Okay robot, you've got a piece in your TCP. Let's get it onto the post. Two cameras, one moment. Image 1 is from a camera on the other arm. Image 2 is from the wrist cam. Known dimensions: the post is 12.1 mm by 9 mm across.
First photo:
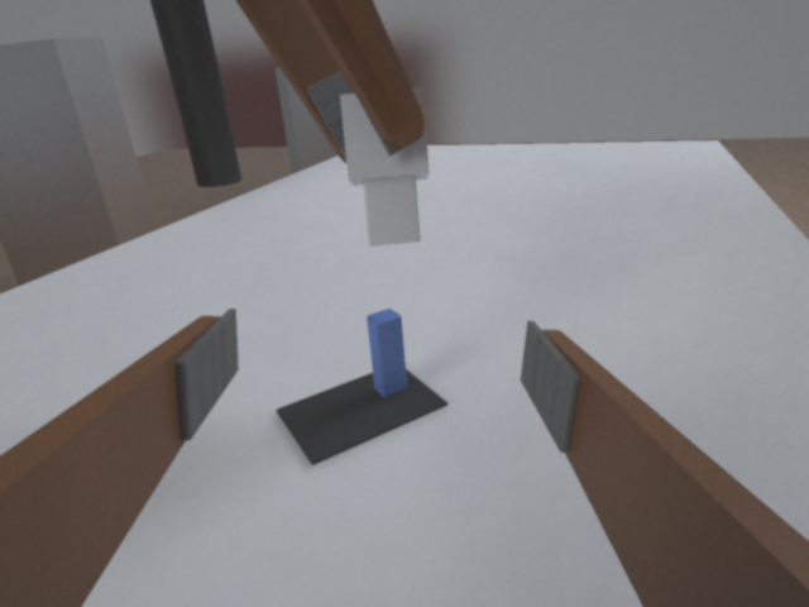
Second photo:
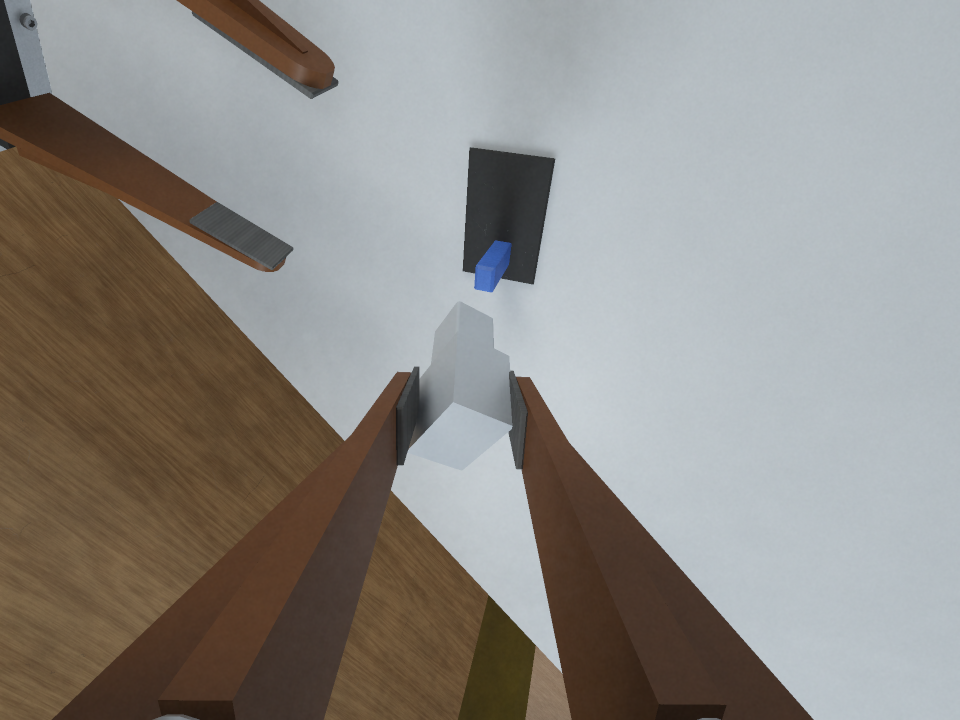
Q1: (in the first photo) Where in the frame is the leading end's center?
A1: [395, 243]

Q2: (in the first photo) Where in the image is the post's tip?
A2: [383, 313]

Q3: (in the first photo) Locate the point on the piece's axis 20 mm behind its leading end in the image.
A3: [390, 191]

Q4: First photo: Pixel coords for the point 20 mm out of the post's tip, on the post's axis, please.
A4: [379, 268]

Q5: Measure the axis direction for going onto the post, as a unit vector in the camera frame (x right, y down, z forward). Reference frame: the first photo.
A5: [0.07, 0.90, 0.42]

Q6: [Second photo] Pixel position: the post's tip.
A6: [483, 280]

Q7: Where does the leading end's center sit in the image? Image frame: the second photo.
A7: [463, 325]

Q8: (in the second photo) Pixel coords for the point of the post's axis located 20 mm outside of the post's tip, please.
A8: [471, 299]

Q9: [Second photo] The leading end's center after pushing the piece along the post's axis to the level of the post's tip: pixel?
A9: [481, 296]

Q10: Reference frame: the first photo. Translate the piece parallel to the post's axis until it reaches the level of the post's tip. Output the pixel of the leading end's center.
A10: [400, 308]

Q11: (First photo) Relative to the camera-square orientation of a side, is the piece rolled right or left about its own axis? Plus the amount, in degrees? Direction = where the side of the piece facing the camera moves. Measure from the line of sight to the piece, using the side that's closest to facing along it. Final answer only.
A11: left, 1 deg

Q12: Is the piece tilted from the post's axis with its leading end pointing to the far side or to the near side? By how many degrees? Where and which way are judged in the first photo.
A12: near side, 18 deg

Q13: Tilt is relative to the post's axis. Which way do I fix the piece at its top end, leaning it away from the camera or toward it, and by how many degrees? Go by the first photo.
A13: Toward the camera, 18°

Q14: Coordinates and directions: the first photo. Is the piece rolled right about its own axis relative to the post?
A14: no

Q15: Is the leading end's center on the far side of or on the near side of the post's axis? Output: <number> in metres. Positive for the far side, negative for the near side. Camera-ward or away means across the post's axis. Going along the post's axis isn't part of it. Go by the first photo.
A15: 0.0036

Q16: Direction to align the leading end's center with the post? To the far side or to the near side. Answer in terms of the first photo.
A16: near side

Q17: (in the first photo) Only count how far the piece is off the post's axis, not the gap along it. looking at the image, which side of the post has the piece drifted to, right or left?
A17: right

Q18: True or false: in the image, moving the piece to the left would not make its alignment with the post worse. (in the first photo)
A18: True

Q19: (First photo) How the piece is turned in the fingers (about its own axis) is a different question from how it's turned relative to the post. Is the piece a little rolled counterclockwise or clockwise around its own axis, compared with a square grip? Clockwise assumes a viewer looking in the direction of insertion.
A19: clockwise

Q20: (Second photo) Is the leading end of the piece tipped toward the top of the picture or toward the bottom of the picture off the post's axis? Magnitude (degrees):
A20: up, 10 deg

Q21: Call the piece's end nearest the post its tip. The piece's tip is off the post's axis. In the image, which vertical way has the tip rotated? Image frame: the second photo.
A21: Up
